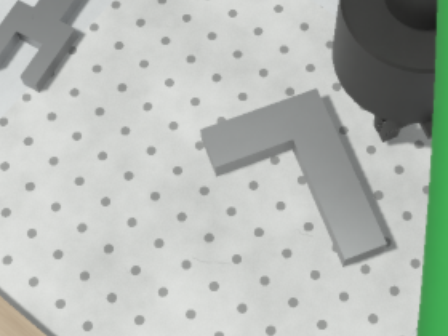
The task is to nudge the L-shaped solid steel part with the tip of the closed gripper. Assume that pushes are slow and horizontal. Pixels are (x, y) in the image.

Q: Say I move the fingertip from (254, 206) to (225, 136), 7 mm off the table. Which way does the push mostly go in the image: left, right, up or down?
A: up

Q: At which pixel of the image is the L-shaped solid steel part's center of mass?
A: (303, 164)

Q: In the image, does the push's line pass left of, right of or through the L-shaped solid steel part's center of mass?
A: Left of it

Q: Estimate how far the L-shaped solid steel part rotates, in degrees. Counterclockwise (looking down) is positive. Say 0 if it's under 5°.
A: -22
